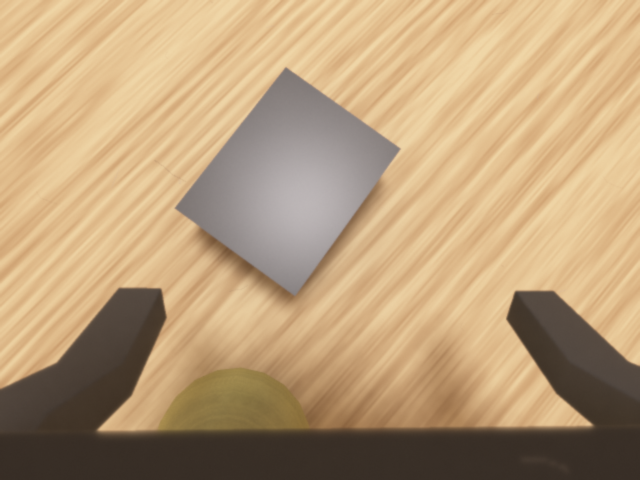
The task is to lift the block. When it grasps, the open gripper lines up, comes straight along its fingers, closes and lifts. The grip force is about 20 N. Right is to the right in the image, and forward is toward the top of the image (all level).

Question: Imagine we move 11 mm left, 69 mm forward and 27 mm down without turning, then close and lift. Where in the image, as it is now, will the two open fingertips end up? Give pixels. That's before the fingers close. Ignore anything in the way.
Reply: [166, 79] and [423, 87]

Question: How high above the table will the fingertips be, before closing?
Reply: 47 mm

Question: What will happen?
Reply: The fingers miss it, and close on air.

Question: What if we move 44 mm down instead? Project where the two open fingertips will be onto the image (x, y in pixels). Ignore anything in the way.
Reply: [205, 298] and [444, 299]

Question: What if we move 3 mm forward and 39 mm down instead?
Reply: [203, 290] and [450, 291]

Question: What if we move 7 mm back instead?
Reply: [163, 336] and [511, 336]

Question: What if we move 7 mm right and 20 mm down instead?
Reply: [211, 300] and [496, 301]
